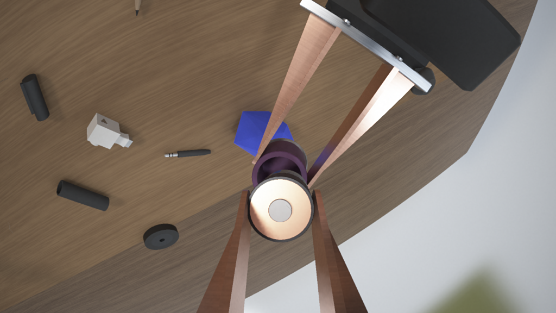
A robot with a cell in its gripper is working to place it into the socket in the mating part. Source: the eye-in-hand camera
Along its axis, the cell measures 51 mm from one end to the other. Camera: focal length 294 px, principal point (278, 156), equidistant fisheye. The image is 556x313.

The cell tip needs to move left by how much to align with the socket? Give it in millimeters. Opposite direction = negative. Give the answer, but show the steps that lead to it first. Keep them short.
Tip at (284, 193), socket at (279, 178)
Gap along the axis ≈ 15.8 mm
Pushed straight in, it lands at (285, 183)
Its miss has a component of 7.2 px right
Scale that way ≈ 1.67 px/mm
Offset = 7.2 / 1.67 = 4.3 mm
Answer: 4.3

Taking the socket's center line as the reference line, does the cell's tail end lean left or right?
left

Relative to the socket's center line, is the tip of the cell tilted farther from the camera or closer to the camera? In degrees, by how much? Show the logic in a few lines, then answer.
Tip at (284, 193)
50 mm back along its center line: (280, 210)
If it were straight, that would be at (280, 240)
The difference has a component of 28.2 px closer to the camera
At about 2.26 px/mm, that's 28.2 / 2.26 = 12.5 mm
Its tail end leans asin(12.5 / 50) = 14° that way, so its tip points farther from the camera
Answer: 14° farther

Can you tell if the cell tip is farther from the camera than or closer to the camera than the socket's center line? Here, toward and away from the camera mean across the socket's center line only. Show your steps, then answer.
Tip at (284, 193), socket at (279, 178)
Gap along the axis ≈ 15.8 mm
Pushed straight in, it lands at (285, 183)
Its miss has a component of 4.1 px farther from the camera
Scale that way ≈ 1.57 px/mm
Offset = 4.1 / 1.57 = 2.6 mm
Answer: farther
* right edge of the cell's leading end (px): (308, 196)
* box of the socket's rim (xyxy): [257, 156, 301, 199]
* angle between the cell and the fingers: 30°
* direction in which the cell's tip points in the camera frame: [0.06, 0.00, 1.00]
